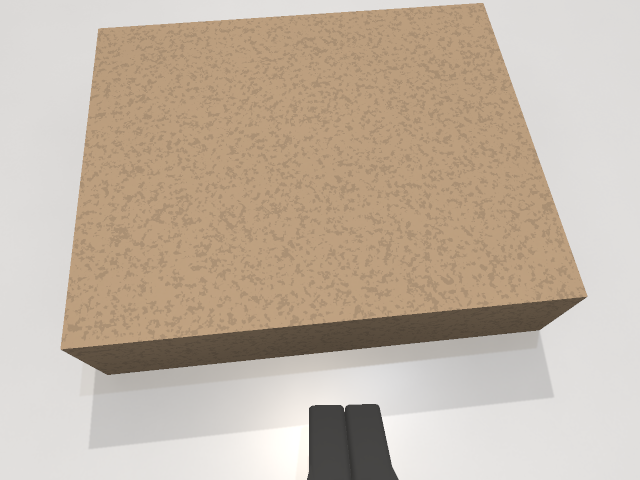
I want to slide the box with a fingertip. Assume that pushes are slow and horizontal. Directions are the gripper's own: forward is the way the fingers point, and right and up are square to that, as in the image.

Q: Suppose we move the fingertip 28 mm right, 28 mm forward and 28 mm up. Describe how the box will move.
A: It slides, and turns counterclockwise by about 15° (seen from above).

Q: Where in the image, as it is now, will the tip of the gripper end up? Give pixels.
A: [437, 269]

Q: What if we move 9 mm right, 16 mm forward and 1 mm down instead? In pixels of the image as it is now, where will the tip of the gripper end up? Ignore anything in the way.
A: [373, 384]

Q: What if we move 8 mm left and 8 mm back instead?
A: [313, 442]

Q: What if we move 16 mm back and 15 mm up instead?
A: [349, 409]
